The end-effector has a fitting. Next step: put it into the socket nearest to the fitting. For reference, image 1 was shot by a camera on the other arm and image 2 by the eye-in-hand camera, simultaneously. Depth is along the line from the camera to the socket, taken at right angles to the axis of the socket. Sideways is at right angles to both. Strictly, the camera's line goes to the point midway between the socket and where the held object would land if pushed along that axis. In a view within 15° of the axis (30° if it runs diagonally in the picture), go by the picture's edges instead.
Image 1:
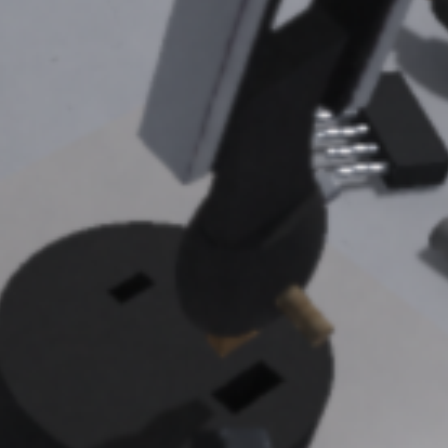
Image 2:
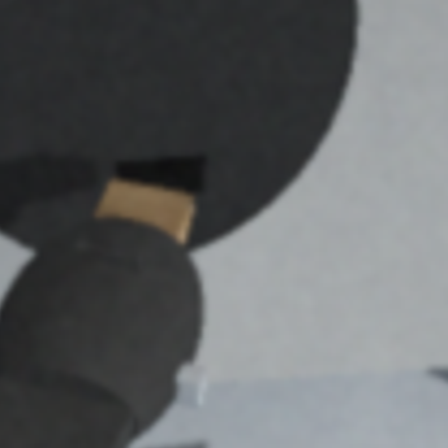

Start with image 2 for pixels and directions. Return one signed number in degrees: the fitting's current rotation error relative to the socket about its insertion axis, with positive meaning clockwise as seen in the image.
6

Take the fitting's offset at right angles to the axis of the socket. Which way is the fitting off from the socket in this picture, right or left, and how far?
Left, 2 mm

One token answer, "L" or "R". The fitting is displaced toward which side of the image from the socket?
L

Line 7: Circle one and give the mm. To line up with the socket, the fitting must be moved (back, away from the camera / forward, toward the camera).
Back, away from the camera, 4 mm

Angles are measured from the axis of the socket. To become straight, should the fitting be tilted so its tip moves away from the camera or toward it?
It should be tilted so its tip moves away from the camera.

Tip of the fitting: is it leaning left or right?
Right.

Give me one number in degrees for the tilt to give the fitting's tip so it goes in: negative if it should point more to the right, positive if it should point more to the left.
+20°
